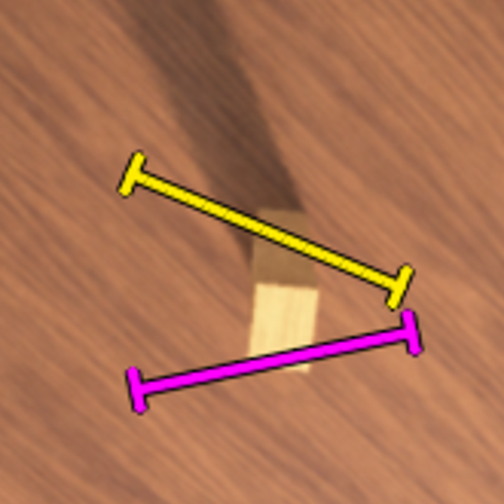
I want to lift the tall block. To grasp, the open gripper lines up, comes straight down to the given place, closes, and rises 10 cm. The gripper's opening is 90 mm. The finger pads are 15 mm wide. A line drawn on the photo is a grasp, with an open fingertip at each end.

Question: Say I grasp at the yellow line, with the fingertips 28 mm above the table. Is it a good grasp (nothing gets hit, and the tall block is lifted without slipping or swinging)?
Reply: Yes
